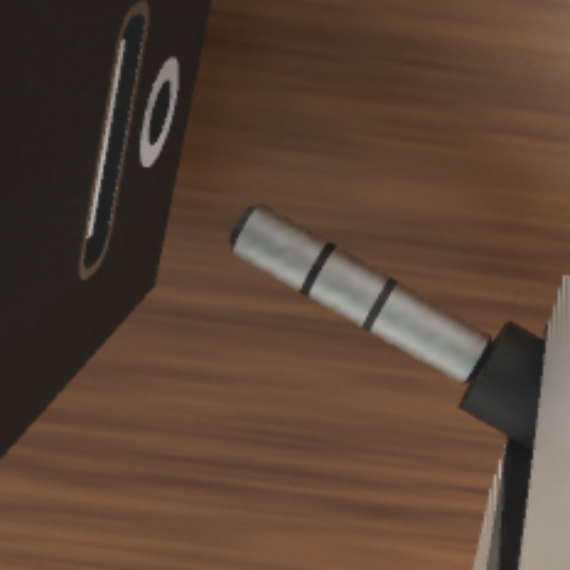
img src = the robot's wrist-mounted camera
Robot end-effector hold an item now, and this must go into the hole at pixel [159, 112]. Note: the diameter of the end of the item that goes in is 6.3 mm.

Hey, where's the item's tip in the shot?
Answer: [240, 224]

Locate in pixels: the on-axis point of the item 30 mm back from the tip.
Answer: [483, 363]

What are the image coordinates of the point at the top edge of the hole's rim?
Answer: [168, 79]

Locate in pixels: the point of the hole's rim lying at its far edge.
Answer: [166, 116]

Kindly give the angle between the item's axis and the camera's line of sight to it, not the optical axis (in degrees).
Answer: 81 degrees

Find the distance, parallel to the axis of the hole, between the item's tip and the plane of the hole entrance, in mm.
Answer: 10 mm

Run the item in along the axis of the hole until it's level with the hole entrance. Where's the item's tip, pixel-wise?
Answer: [144, 194]

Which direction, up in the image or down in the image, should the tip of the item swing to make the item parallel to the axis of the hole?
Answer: down

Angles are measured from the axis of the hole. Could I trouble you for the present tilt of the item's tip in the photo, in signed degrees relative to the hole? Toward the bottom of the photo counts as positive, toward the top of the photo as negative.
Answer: -13°

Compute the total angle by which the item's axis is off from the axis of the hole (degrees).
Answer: 13 degrees
